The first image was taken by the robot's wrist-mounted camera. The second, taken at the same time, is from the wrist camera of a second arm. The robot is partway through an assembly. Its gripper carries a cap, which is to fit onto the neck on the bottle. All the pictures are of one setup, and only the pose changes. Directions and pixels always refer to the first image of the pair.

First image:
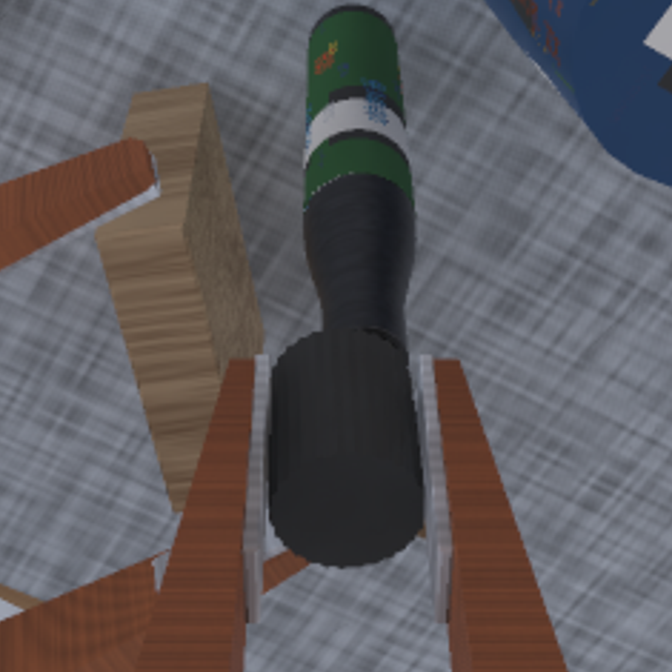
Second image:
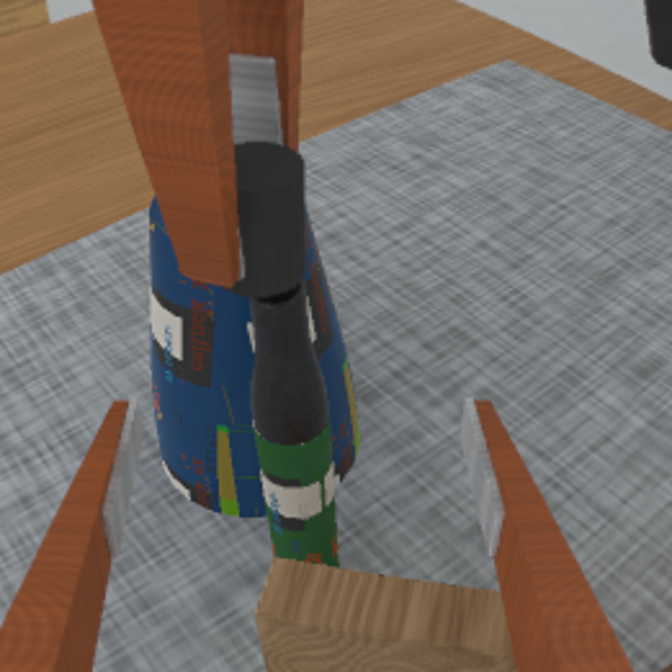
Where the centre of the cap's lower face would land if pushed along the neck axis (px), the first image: [339, 352]
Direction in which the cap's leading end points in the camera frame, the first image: [-0.03, -0.54, 0.84]

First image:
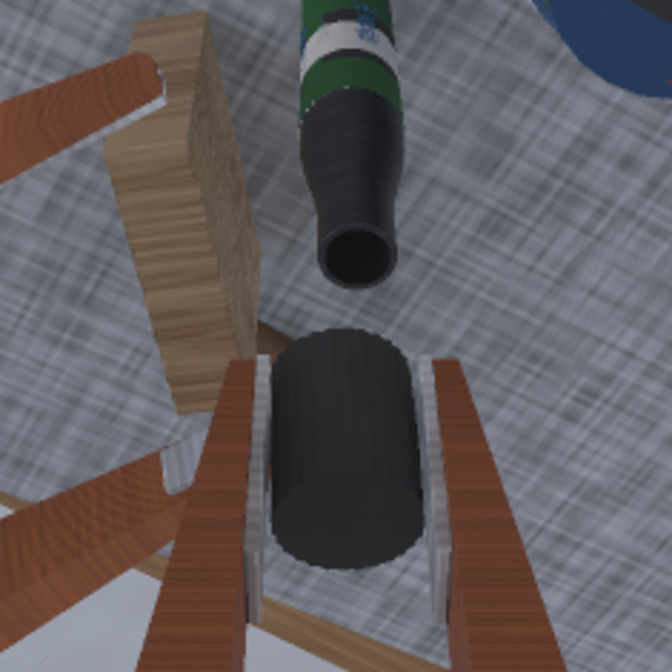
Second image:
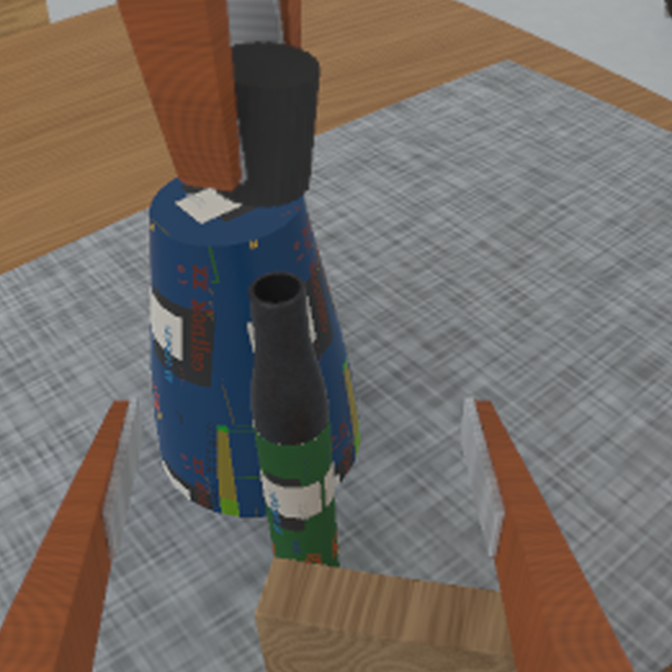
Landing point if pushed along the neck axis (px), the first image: [337, 260]
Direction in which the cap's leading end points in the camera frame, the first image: [-0.04, -0.64, 0.77]

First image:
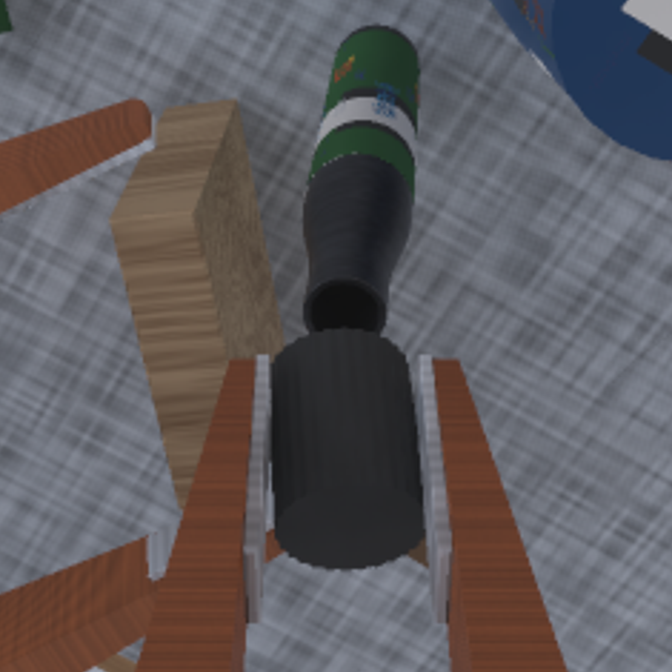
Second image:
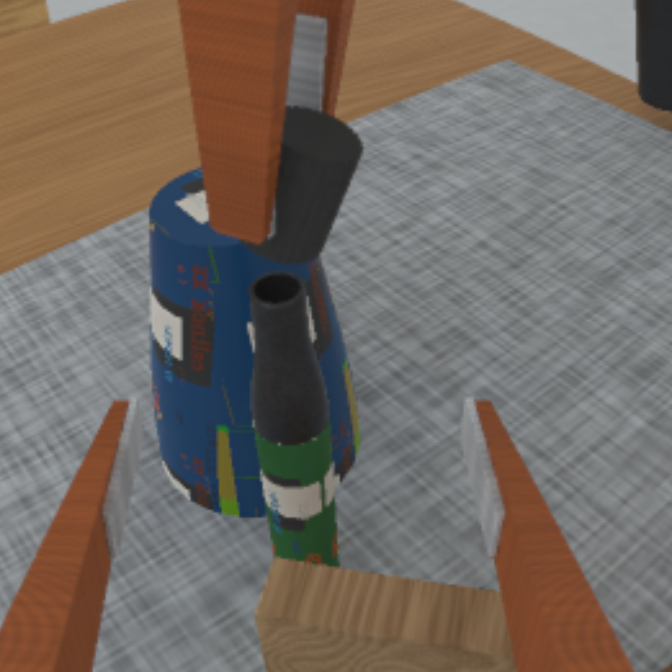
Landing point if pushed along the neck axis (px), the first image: [344, 324]
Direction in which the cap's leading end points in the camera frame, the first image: [-0.06, -0.70, 0.71]
